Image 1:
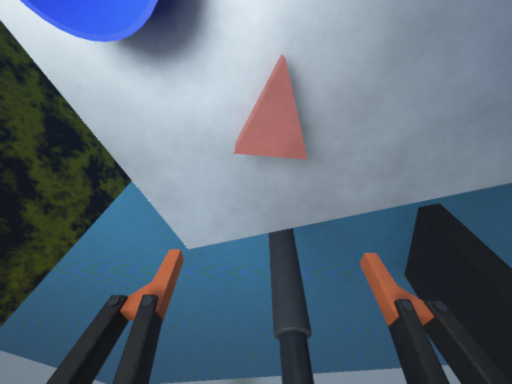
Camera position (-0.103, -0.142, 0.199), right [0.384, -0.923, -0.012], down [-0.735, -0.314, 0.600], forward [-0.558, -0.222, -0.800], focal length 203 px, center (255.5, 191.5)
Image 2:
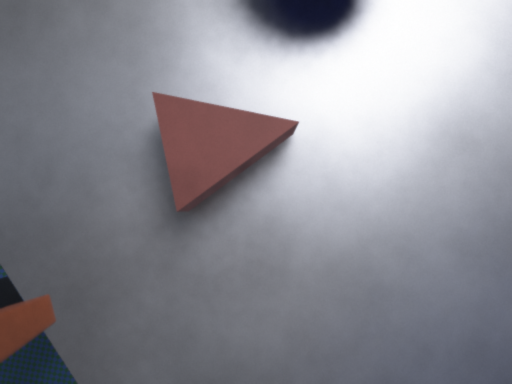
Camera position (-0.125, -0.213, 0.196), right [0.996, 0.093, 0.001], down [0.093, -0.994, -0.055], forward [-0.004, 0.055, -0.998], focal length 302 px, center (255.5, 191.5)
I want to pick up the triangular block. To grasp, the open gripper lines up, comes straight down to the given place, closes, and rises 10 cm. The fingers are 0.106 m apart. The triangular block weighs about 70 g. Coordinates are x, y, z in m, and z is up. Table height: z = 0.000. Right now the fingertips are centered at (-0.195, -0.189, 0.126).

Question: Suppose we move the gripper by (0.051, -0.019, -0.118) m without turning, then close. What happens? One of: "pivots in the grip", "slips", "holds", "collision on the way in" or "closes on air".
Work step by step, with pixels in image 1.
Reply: Open fingertips: (250, 122) and (363, 124)
Their height above the table: 0.007 m
Way in: a finger hits the triangular block at (242, 136).
Answer: collision on the way in
